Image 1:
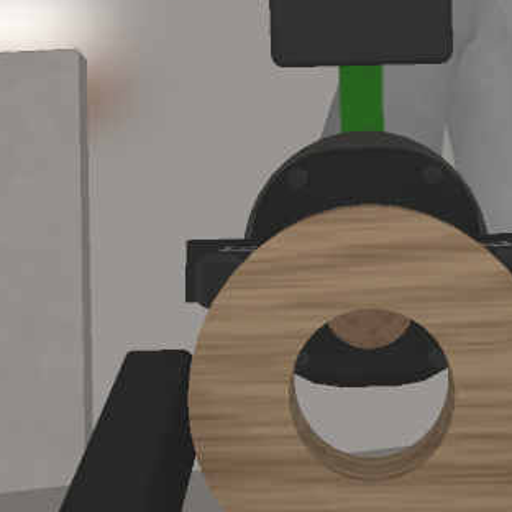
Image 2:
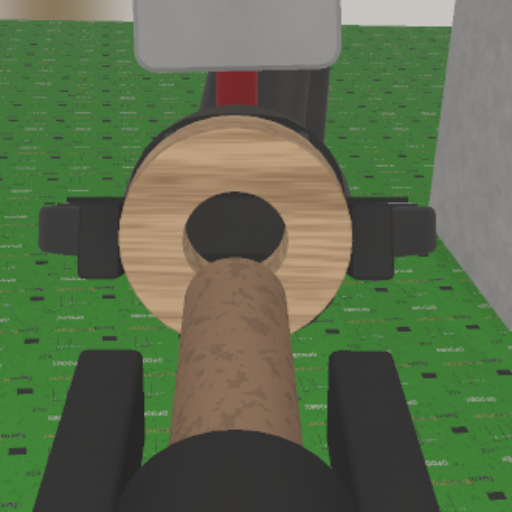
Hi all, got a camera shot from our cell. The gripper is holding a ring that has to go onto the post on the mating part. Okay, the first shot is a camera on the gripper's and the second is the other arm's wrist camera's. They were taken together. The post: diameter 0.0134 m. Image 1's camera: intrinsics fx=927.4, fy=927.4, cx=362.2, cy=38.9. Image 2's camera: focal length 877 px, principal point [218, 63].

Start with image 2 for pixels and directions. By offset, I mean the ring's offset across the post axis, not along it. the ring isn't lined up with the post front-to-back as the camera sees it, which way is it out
back, away from the camera
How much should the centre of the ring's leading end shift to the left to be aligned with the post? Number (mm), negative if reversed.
0.0
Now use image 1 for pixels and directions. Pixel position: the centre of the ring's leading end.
[371, 376]
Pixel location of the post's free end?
[368, 300]
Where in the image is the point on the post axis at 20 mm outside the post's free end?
[369, 320]
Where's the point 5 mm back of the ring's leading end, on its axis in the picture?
[371, 387]
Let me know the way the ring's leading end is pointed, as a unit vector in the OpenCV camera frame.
[0.00, 0.13, 0.99]
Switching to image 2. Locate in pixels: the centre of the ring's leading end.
[235, 241]
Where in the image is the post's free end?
[235, 304]
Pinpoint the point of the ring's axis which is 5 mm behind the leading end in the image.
[235, 229]
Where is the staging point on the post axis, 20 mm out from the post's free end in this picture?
[235, 237]
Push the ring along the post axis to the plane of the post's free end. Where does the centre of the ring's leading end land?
[235, 338]
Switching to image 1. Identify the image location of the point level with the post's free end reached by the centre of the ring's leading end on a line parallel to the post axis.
[369, 335]
